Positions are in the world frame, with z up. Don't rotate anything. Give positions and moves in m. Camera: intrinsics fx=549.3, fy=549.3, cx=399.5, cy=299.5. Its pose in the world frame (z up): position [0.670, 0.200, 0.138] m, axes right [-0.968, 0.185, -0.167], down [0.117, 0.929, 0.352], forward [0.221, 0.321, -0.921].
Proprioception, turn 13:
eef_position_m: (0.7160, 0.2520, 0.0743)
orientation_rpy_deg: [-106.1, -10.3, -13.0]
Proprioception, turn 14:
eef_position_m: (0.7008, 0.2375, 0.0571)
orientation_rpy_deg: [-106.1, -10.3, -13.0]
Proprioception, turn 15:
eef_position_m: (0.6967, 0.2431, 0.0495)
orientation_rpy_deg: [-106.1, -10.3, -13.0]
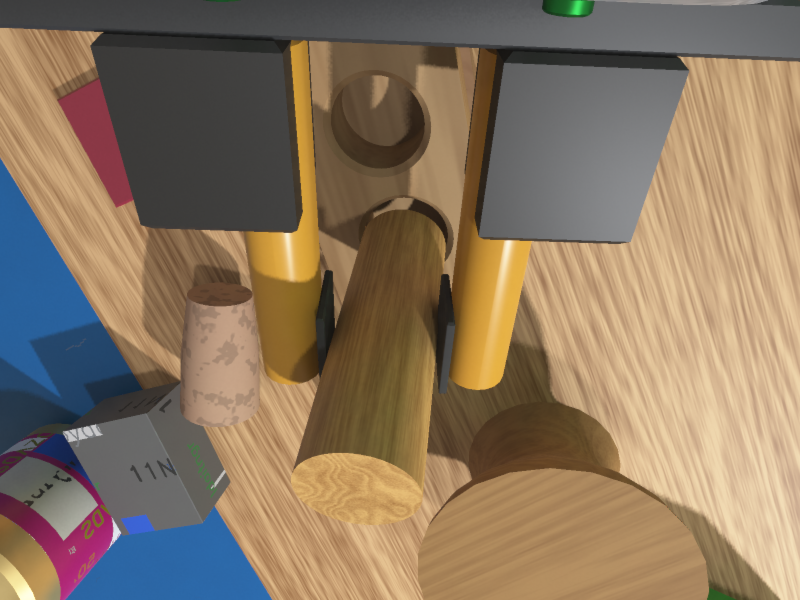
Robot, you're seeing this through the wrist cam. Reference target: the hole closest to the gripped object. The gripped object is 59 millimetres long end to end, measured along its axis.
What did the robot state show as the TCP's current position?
(0.6967, 0.2431, 0.0495)
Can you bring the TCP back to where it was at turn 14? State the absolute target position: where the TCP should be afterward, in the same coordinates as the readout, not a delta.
(0.7008, 0.2375, 0.0571)
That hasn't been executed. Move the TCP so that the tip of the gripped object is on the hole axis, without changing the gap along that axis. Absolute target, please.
(0.6965, 0.2431, 0.0495)
